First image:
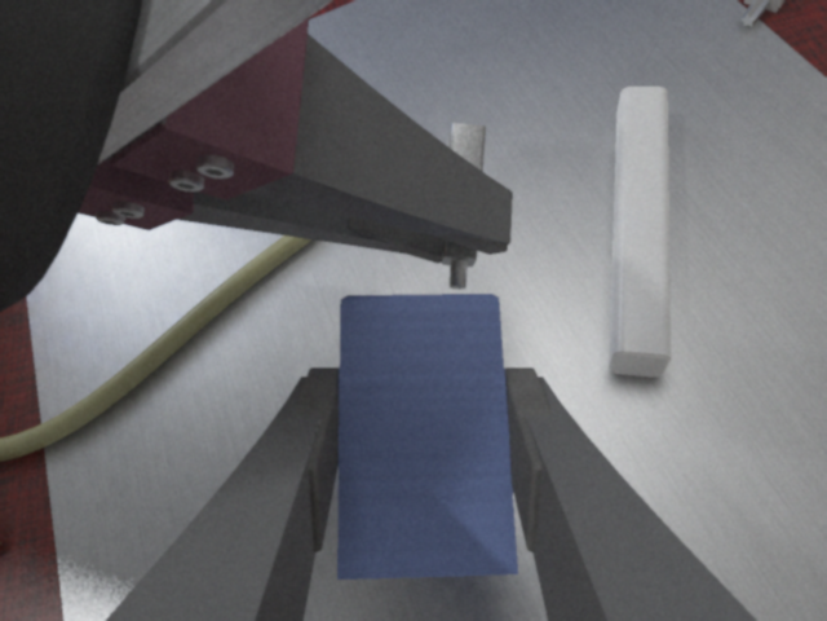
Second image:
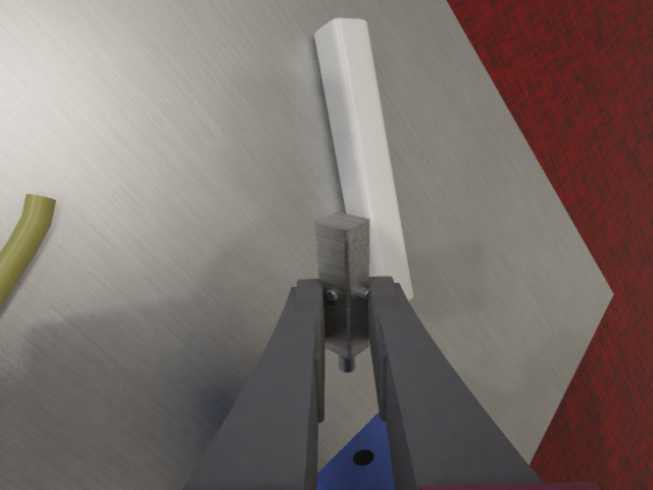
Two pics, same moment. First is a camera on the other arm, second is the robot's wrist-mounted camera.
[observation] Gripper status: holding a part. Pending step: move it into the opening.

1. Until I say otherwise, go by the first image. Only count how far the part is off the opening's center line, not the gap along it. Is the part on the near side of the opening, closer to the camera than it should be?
No

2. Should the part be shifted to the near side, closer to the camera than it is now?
Yes

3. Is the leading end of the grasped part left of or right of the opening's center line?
right

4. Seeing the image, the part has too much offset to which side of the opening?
The right

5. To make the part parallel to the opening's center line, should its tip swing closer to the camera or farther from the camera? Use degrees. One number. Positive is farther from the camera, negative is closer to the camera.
-8
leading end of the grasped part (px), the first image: x=457, y=287
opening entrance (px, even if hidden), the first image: x=402, y=315
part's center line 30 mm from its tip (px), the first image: x=465, y=153
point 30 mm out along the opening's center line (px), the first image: x=399, y=173
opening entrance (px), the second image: x=363, y=457
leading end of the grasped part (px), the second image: x=347, y=367
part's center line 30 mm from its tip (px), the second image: x=342, y=242
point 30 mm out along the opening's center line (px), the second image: x=332, y=325
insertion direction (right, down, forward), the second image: [0.21, 0.92, 0.33]
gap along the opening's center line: 10 mm
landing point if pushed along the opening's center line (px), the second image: x=355, y=403
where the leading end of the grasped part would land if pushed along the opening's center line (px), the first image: x=459, y=331
